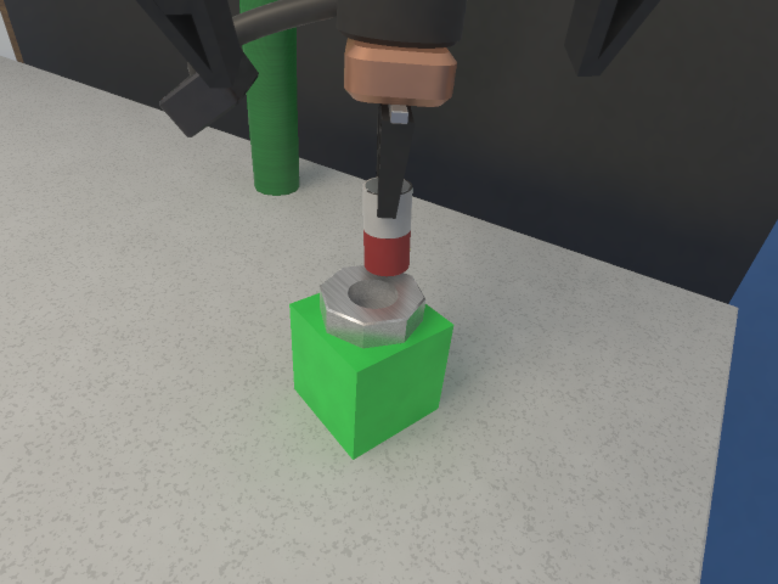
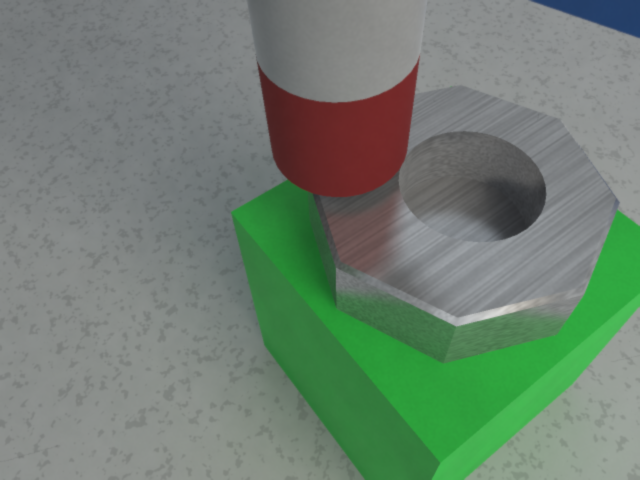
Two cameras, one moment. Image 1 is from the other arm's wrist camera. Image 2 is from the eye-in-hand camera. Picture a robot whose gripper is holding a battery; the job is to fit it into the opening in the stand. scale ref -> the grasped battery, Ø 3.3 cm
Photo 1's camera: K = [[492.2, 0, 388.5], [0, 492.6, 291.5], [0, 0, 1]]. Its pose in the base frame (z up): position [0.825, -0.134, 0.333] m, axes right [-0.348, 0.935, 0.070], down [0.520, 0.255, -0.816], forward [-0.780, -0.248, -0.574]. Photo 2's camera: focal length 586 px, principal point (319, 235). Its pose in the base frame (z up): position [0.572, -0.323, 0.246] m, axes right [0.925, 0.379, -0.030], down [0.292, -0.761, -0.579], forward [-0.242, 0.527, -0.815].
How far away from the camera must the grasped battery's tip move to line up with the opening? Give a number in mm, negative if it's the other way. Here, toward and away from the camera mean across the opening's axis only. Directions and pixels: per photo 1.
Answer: -31.7
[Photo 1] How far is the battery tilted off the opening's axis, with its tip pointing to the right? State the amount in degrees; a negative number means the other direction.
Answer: 3
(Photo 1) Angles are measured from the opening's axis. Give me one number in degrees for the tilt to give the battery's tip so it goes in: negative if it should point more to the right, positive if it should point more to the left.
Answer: +3°
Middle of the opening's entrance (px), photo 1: (373, 293)
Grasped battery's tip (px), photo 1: (386, 264)
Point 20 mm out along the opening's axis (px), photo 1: (374, 268)
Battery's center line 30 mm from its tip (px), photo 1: (387, 227)
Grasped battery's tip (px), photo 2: (339, 143)
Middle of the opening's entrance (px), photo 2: (471, 182)
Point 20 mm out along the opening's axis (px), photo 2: (488, 120)
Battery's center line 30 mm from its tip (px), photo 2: (337, 43)
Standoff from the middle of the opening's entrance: 4.1 mm
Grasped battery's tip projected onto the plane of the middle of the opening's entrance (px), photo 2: (339, 154)
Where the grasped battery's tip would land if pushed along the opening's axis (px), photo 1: (386, 269)
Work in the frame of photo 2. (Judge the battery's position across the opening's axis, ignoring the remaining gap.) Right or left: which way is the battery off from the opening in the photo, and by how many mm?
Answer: Left, 32.5 mm
